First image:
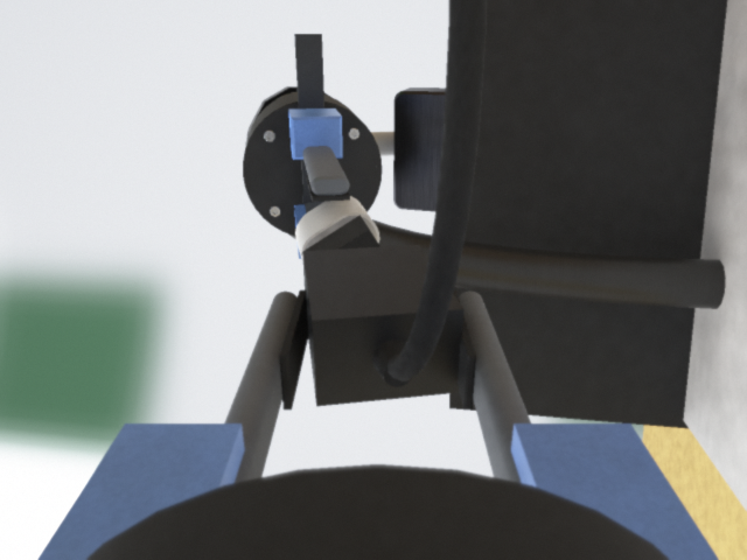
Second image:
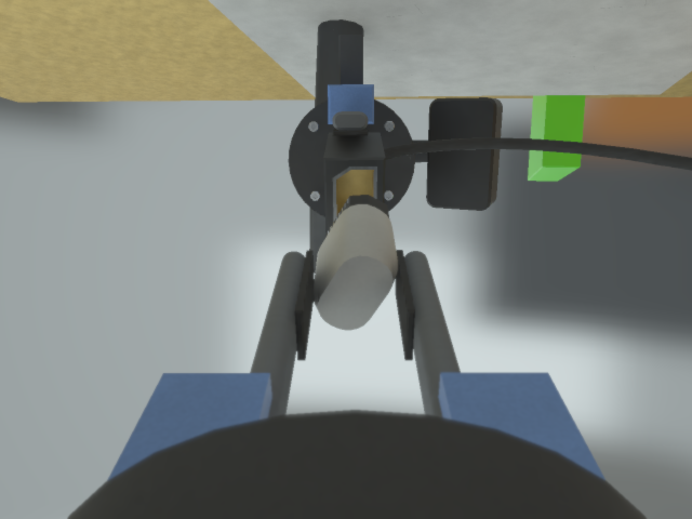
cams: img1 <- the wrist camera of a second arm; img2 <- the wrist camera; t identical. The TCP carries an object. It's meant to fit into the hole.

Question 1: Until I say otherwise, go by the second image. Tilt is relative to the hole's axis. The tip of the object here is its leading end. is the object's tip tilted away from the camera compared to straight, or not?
no
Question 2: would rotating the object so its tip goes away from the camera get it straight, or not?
yes
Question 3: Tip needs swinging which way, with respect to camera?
Away from the camera.
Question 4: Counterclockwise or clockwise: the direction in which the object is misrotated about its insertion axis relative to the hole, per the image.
clockwise
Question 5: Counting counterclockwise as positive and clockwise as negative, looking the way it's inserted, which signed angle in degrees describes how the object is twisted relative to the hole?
-30°
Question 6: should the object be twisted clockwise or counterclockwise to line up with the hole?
counterclockwise
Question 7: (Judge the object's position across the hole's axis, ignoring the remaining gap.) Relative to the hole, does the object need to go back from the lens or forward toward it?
Forward toward the lens, 2 mm.
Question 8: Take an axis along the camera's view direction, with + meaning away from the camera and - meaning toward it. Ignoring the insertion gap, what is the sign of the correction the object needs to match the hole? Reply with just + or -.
-
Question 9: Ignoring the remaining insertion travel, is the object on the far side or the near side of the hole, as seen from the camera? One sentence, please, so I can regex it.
It is on the far side.
